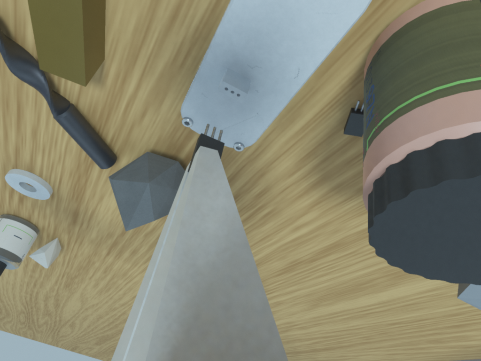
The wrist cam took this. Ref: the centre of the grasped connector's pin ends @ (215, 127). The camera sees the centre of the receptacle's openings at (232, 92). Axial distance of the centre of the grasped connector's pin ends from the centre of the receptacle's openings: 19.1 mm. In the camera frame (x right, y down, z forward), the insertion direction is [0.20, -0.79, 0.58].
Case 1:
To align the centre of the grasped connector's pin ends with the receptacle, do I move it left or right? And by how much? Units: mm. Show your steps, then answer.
Leading end at (215, 127), receptacle at (232, 92)
Gap along the axis ≈ 19.1 mm
Pushed straight in, it lands at (227, 91)
Its miss has a component of 4.9 px left
Scale that way ≈ 2.67 px/mm
Offset = 4.9 / 2.67 = 1.8 mm
Answer: right, 1.8 mm

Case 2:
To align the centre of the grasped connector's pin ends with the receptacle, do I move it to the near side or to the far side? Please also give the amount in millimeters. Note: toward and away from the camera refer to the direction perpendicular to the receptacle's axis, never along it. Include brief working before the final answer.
Leading end at (215, 127), receptacle at (232, 92)
Gap along the axis ≈ 19.1 mm
Pushed straight in, it lands at (227, 91)
Its miss has a component of 1.3 px to the far side
Scale that way ≈ 2.02 px/mm
Offset = 1.3 / 2.02 = 0.6 mm
Answer: near side, 0.6 mm

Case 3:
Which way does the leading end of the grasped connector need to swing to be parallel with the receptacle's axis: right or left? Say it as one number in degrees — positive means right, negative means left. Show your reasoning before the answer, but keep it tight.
Leading end at (215, 127)
10 mm back along its center line: (208, 150)
If it were straight, that would be at (207, 149)
The difference has a component of 1.3 px right
At about 3.04 px/mm, that's 1.3 / 3.04 = 0.4 mm
Its tail end leans asin(0.4 / 10) = 2° that way, so its leading end points left
Answer: 2

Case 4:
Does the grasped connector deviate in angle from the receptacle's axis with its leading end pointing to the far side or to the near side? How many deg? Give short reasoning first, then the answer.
Leading end at (215, 127)
10 mm back along its center line: (208, 150)
If it were straight, that would be at (207, 149)
The difference has a component of 0.5 px to the far side
At about 1.88 px/mm, that's 0.5 / 1.88 = 0.3 mm
Its tail end leans asin(0.3 / 10) = 2° that way, so its leading end points to the near side
Answer: near side, 2°
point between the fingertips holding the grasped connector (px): (201, 156)
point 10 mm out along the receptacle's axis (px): (226, 110)
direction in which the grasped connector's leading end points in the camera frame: [0.17, -0.82, 0.55]
